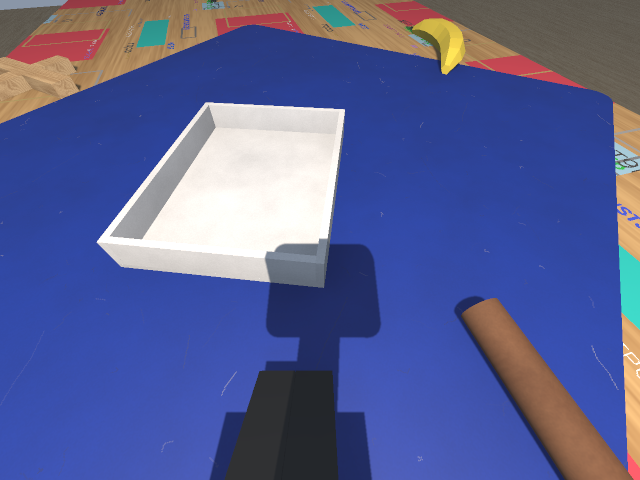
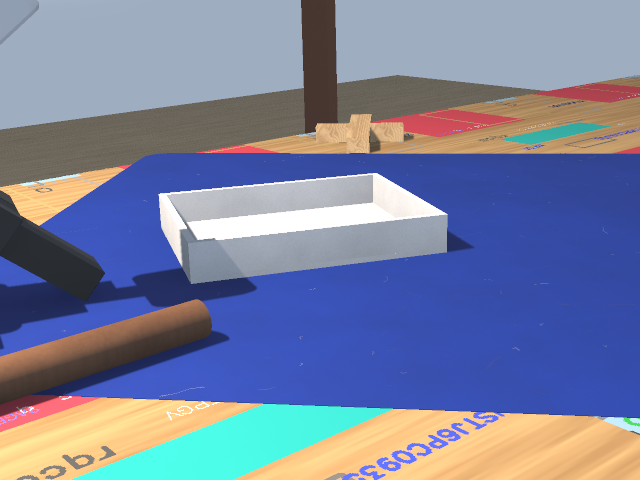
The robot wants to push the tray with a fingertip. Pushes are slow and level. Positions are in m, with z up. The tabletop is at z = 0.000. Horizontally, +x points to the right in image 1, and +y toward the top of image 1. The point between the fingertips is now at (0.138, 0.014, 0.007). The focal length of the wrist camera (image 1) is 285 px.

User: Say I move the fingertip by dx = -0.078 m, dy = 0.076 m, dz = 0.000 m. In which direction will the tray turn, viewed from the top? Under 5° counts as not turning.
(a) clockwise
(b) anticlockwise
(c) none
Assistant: a

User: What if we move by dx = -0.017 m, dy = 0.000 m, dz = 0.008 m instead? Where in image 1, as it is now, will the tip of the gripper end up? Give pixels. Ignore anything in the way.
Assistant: (246, 384)

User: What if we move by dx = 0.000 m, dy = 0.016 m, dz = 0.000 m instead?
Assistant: (298, 346)
